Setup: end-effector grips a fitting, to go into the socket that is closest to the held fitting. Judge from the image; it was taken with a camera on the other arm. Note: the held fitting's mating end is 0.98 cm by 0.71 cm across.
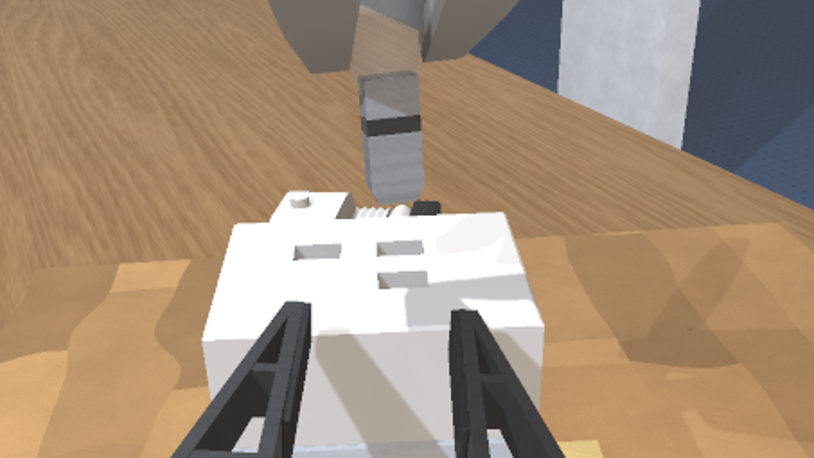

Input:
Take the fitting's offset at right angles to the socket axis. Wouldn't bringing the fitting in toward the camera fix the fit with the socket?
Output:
No

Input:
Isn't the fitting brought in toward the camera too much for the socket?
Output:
Yes

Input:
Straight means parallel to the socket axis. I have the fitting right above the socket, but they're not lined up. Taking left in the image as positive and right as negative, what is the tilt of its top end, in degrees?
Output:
2.1°

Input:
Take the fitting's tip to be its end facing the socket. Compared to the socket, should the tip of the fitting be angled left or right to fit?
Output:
Left.

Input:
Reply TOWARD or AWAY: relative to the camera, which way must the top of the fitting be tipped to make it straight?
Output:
TOWARD

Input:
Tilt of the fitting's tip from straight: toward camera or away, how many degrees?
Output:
Toward, 7.6°

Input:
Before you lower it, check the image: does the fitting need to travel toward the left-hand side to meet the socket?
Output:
No

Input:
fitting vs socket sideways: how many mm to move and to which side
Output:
1 mm, right

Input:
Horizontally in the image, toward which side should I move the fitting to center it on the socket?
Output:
The right.
